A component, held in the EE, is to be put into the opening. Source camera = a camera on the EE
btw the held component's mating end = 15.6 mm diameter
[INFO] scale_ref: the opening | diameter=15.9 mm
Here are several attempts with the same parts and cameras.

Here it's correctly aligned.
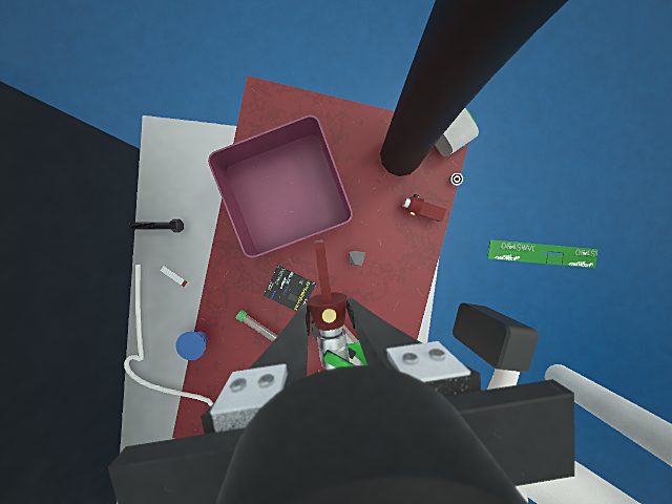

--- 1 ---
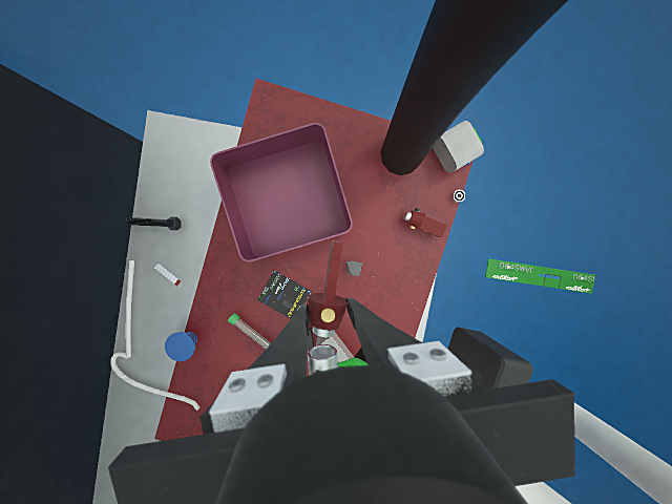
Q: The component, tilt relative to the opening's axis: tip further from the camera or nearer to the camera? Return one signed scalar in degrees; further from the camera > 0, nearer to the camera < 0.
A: -1
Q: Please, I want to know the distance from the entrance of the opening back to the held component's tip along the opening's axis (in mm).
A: 11.6

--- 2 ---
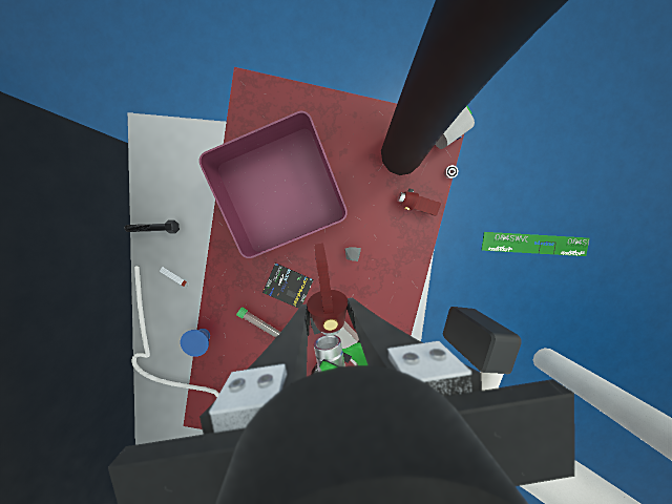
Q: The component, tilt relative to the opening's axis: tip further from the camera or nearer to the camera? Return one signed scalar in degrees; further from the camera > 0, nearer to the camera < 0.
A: 18
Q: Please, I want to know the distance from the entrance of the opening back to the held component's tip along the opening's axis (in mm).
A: 11.0
